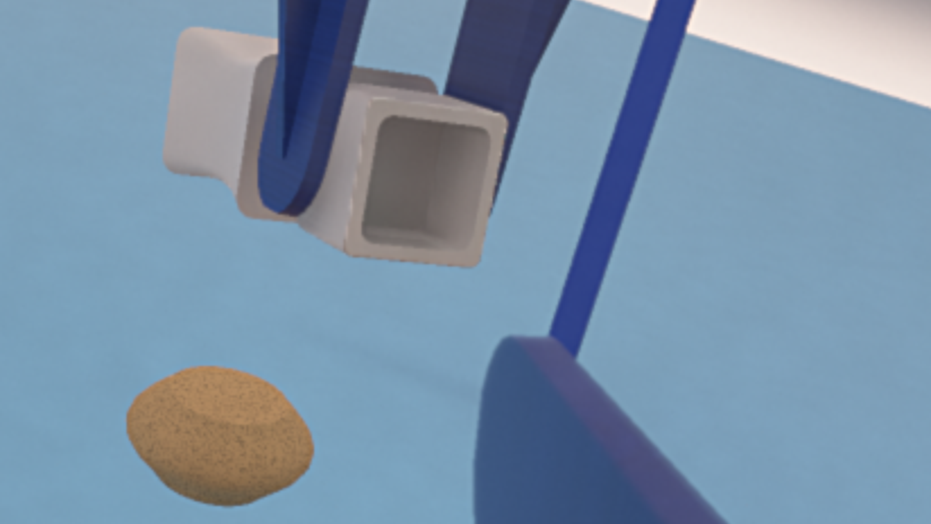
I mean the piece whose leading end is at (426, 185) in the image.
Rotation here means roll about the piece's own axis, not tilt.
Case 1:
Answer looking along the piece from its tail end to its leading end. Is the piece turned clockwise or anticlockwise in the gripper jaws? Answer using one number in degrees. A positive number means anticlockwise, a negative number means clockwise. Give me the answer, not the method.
-5
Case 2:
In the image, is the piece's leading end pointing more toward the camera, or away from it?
toward
